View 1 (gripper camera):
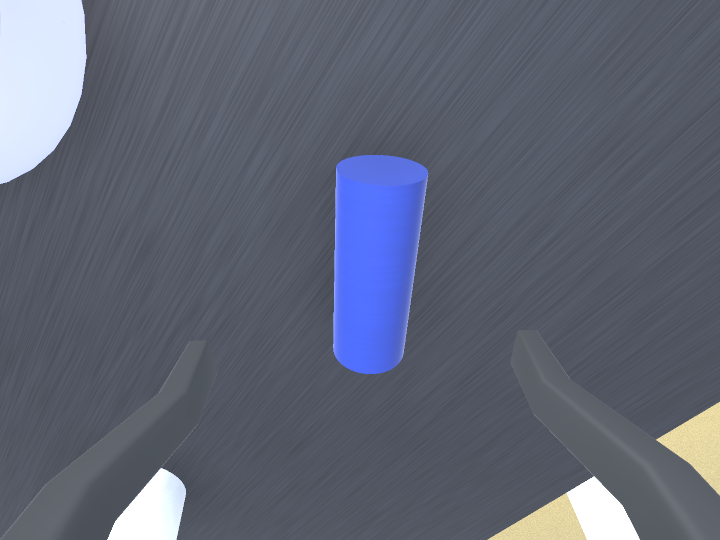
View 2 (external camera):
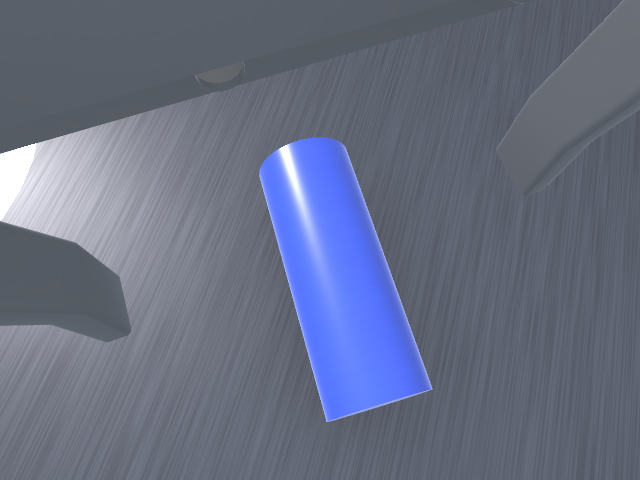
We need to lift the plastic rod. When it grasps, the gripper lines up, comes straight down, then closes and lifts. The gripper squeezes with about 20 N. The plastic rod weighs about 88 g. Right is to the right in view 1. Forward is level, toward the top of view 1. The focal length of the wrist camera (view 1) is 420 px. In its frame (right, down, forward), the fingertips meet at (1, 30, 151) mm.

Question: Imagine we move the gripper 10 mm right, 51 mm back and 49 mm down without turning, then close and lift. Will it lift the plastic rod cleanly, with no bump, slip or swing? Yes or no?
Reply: No

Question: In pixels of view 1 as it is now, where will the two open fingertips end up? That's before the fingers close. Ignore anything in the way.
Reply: (277, 363) and (483, 356)

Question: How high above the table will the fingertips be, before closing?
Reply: 19 mm
